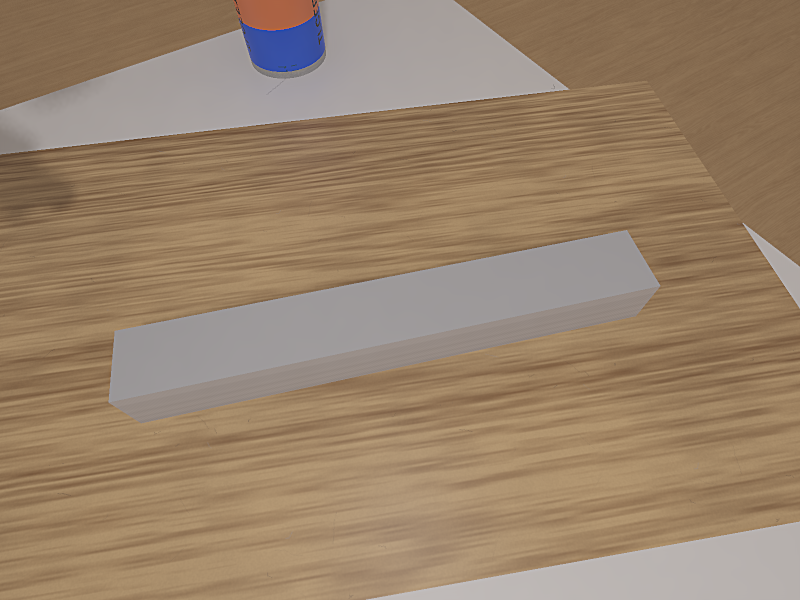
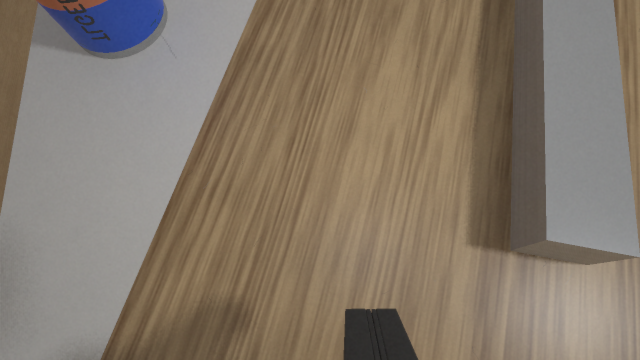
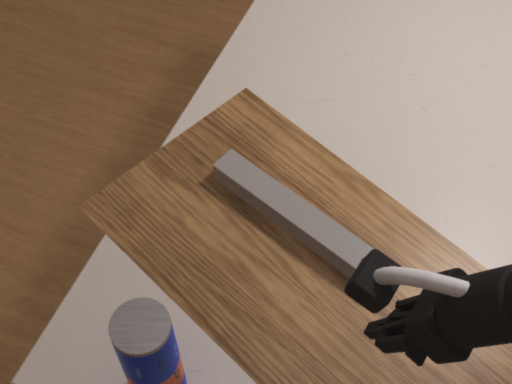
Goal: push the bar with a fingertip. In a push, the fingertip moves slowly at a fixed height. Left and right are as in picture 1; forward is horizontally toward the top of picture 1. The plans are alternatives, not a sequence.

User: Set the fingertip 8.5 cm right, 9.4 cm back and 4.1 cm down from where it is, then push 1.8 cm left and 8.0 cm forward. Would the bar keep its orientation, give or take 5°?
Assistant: No.

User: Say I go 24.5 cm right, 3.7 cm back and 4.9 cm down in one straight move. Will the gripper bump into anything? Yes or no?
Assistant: Yes

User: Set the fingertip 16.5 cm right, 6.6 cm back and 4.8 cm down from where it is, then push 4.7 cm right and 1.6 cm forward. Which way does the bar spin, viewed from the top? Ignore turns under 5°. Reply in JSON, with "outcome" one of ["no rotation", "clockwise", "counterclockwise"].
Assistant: {"outcome": "no rotation"}

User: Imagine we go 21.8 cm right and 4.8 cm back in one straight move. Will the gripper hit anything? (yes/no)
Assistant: no

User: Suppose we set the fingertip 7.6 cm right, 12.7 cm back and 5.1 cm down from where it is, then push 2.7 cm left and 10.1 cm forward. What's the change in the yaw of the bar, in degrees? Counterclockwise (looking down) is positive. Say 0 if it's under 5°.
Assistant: -23
